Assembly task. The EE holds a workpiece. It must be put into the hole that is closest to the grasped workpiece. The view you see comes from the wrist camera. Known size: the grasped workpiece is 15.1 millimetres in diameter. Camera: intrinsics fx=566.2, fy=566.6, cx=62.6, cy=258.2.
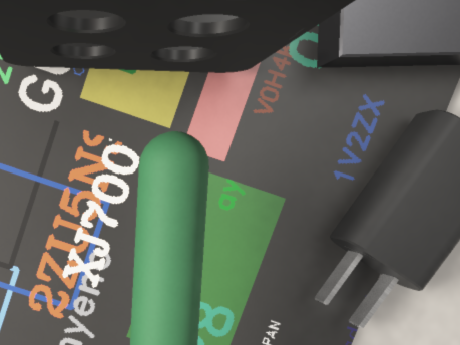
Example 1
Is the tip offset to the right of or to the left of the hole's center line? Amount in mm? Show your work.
Tip at (175, 132), hole at (207, 26)
Gap along the axis ≈ 21.7 mm
Pushed straight in, it lands at (181, 27)
Its miss has a component of 25.9 px to the left
Scale that way ≈ 4.87 px/mm
Offset = 25.9 / 4.87 = 5.3 mm
So: 5.3 mm left
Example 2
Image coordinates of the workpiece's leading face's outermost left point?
(168, 132)
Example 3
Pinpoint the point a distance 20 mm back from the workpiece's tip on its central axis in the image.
(170, 224)
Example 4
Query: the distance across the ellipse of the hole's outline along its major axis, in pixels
76
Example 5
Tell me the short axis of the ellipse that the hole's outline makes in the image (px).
21
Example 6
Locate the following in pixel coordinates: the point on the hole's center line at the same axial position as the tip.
(201, 132)
